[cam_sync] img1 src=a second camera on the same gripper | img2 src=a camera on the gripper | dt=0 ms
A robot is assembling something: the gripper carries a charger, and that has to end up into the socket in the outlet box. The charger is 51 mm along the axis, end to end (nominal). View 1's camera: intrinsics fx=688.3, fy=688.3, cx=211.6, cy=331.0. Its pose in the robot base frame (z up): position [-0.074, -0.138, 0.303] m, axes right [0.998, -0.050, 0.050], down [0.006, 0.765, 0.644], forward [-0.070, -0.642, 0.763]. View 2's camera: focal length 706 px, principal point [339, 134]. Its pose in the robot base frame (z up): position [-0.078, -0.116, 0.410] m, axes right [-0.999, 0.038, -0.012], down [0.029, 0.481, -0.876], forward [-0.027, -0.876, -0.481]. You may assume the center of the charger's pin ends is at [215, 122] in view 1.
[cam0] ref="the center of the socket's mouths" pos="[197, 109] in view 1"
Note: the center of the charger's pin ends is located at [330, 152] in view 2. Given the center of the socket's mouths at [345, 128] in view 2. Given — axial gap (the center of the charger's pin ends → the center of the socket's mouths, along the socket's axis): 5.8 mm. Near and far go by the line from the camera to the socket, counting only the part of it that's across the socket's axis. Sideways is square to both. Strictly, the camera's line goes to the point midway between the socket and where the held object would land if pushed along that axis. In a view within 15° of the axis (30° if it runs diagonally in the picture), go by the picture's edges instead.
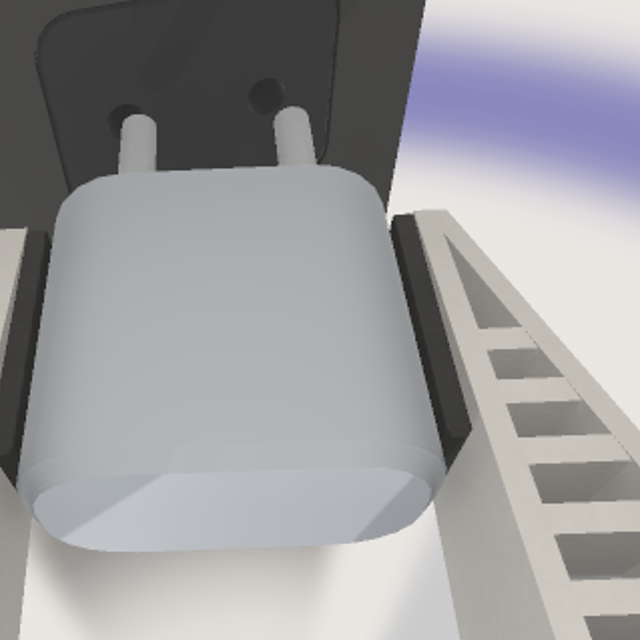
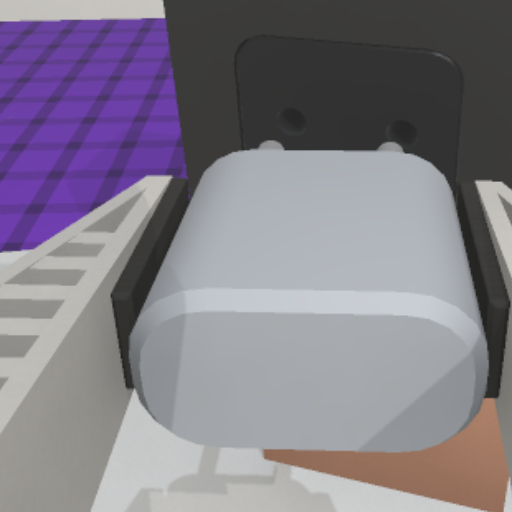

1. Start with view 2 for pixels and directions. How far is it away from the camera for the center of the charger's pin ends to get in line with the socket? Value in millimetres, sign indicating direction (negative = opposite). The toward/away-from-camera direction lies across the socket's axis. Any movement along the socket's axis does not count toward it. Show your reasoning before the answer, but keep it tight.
View 2: tip at [330, 152], socket at [345, 128]
View 1: tip at [215, 122], socket at [197, 109]
Let g be the gap along the axis, d the offset away from view 2's camera, and s the offset to the right in view 2
s ≈ -0.3 mm
In view 2 it looks 4.5 mm out along the axis: 0.53 g + 0.85 d = 4.5
In view 1 it looks 2.3 mm out along the axis: 0.55 g - 0.61 d - 0.57 s = 2.3
Solving: g = 5.8 mm, d = 1.7 mm
So: -1.7
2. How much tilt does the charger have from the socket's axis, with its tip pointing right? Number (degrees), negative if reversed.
-10
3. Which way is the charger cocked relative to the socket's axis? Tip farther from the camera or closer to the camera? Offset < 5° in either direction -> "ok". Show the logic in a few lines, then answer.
Tip at [330, 152]
50 mm back along its center line: [307, 378]
If it were straight, that would be at [197, 395]
The difference has a component of 54.8 px closer to the camera
At about 6.56 px/mm, that's 54.8 / 6.56 = 8.4 mm
Its back end leans asin(8.4 / 50) = 10° that way, so its tip points farther from the camera
So: Farther
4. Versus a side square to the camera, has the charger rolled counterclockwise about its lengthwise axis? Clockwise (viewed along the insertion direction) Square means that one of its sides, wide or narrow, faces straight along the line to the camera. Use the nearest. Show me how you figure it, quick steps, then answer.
Across its tip, its midline runs from [258, 151] to [403, 153]
Square to the camera, that would run from [258, 144] to [402, 159]
So it's rolled about 6° counterclockwise
So: Yes
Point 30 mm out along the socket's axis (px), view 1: [264, 261]
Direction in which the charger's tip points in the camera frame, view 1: [-0.02, -0.81, 0.58]
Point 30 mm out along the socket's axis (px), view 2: [287, 234]
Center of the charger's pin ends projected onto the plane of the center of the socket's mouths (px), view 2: [340, 135]
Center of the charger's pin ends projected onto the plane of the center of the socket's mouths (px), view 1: [203, 98]
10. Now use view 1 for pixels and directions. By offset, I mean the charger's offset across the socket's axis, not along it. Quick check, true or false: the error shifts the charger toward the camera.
True
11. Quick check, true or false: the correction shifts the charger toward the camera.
False
